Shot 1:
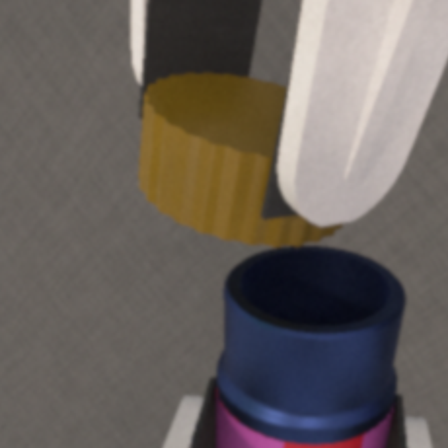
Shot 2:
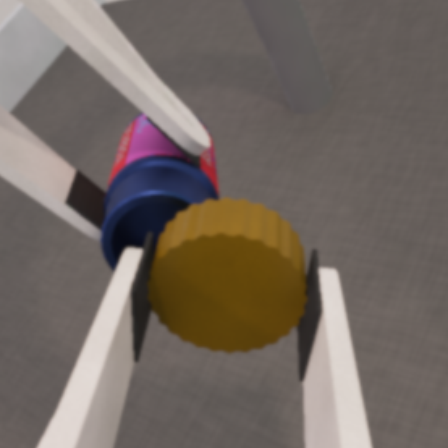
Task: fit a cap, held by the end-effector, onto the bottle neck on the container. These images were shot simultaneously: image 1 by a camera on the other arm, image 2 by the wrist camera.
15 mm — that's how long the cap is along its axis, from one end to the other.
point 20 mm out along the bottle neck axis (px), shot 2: (155, 285)
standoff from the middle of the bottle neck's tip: 11 mm
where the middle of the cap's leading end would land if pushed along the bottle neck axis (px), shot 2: (227, 240)
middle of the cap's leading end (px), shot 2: (229, 261)
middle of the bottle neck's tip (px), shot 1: (314, 285)
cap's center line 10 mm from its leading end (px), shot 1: (253, 141)
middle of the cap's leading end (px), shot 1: (243, 193)
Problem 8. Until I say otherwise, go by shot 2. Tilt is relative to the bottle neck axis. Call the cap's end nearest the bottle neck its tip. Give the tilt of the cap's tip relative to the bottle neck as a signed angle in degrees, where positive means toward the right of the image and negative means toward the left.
+7.2°
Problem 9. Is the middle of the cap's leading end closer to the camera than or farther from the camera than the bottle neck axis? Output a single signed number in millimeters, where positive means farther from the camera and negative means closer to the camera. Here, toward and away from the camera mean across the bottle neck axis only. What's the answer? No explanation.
-2
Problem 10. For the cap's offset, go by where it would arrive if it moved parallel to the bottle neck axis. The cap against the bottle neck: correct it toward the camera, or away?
away
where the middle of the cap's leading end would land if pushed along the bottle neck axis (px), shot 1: (243, 248)
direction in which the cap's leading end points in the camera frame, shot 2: [0.11, -0.64, 0.76]
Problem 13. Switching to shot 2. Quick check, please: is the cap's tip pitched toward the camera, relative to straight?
Yes
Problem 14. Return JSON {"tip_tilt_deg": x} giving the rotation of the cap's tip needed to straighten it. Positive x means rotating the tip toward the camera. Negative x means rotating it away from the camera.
{"tip_tilt_deg": -6.1}
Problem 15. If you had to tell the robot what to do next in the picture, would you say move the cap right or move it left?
I'd say move it left.
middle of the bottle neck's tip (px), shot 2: (159, 245)
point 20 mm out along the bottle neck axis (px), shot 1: (325, 178)
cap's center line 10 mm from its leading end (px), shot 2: (227, 285)
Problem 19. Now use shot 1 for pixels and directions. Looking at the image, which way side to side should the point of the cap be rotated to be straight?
Right
